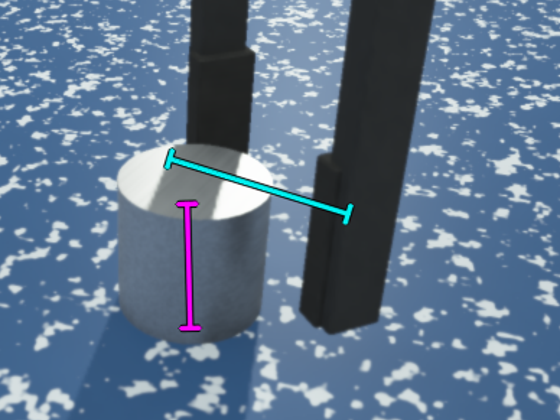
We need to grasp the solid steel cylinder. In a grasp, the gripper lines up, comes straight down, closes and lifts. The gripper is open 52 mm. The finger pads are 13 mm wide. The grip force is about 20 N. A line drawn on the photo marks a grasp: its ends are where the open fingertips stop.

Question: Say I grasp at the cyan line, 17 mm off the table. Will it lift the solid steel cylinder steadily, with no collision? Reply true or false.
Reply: false
